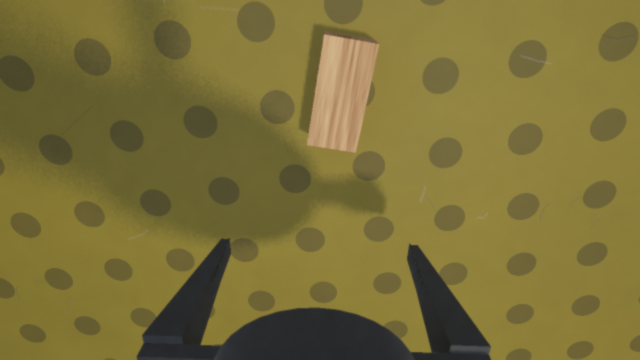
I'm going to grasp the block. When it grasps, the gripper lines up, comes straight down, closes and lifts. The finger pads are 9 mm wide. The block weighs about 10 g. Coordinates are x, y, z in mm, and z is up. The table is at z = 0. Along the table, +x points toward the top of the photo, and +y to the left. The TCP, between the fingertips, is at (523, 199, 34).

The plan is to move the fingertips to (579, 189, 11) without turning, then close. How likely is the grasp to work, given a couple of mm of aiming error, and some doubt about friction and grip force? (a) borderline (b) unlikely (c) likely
c

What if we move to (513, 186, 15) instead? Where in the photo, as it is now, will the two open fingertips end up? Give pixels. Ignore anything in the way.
(267, 240) and (425, 245)

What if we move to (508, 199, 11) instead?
(243, 243) and (397, 248)

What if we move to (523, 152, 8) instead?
(332, 216) and (489, 221)

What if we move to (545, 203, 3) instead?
(233, 173) and (393, 178)

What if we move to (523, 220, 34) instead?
(185, 245) and (362, 251)

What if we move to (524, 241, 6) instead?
(163, 211) and (318, 216)

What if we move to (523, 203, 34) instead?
(221, 245) and (398, 251)

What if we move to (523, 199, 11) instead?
(240, 219) and (399, 224)
